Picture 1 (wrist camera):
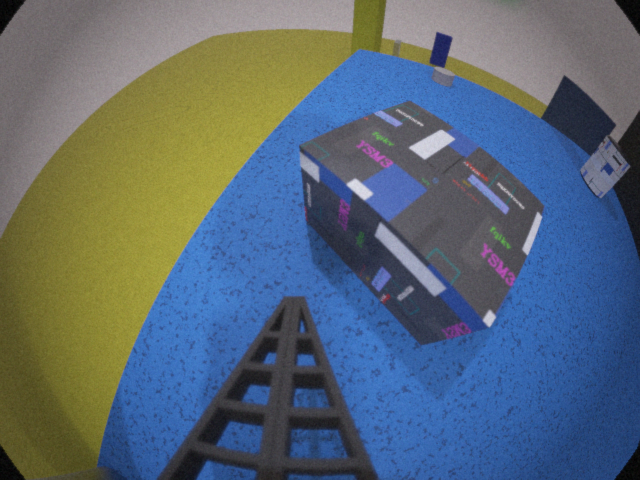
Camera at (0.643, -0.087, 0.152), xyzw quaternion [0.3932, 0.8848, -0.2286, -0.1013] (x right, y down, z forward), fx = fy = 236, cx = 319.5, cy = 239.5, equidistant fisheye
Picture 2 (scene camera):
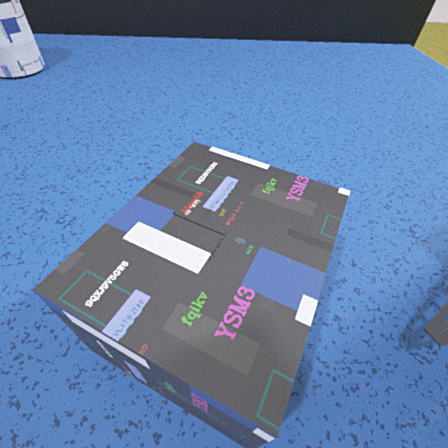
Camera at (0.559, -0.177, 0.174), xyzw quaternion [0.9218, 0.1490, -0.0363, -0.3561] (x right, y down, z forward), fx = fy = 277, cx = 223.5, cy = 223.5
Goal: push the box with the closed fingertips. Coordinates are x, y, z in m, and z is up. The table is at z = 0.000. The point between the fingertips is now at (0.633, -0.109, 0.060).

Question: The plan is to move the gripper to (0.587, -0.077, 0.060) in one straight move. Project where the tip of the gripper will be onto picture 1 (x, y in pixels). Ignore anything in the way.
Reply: (421, 272)

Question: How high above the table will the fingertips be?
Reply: 0.060 m

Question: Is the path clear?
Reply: No.

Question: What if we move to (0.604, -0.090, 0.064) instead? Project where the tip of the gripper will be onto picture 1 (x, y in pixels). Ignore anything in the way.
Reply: (380, 278)
